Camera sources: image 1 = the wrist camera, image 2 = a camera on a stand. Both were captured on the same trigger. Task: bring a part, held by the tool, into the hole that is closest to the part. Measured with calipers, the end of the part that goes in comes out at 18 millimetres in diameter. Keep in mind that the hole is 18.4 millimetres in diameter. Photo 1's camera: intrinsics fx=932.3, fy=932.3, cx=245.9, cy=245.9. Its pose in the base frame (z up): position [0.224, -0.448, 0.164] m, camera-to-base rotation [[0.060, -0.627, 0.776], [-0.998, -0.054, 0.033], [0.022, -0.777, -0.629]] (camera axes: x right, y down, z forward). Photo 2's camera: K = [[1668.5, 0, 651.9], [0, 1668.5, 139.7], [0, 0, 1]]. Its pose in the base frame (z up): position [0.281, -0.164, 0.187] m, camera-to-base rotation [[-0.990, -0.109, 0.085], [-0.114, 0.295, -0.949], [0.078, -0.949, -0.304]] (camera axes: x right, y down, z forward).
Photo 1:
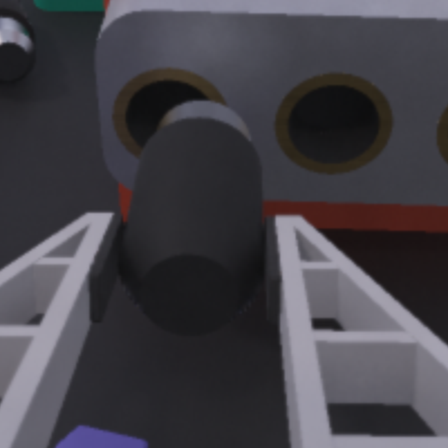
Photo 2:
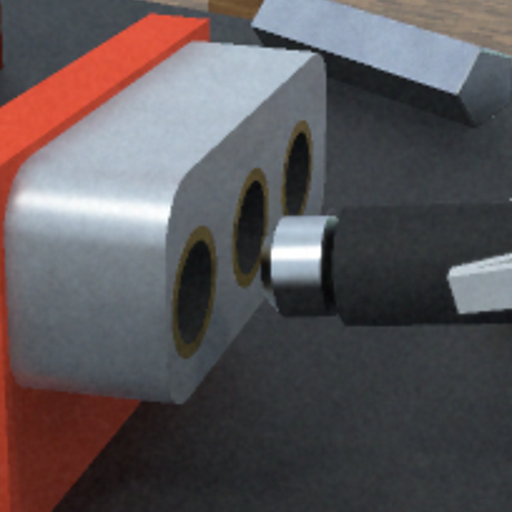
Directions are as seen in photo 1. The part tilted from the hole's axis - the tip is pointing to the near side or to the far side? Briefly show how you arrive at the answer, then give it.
Tip at (203, 139)
50 mm back along its center line: (189, 291)
If it were straight, that would be at (183, 324)
The difference has a component of 31.3 px to the near side
At about 5.09 px/mm, that's 31.3 / 5.09 = 6.1 mm
Its tail end leans asin(6.1 / 50) = 7° that way, so its tip points to the far side
=> far side
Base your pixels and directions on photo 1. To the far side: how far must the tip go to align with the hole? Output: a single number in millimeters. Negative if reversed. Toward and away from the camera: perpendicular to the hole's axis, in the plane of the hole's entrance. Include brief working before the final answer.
Photo 1: tip at (203, 139), hole at (171, 120)
Photo 2: tip at (271, 267), hole at (194, 291)
Let g be the gap along the axis, d the offset away from photo 1's camera, and s the offset to the right in photo 1
s ≈ 6.5 mm
In photo 1 it looks 2.5 mm out along the axis: 0.53 g + 0.85 d - 0.03 s = 2.5
In photo 2 it looks 12.6 mm out along the axis: 0.95 g + 0.09 d + 0.29 s = 12.6
Solving: g = 11.7 mm, d = -4.1 mm
=> 4.1
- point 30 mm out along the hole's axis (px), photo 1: (156, 210)
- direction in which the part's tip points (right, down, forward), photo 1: [0.00, -0.53, 0.85]
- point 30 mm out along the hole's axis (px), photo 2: (362, 309)
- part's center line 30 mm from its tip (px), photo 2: (437, 263)
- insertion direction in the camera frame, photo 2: [-0.99, -0.10, 0.05]
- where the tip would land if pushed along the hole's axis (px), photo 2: (207, 260)
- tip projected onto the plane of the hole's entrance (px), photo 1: (206, 107)
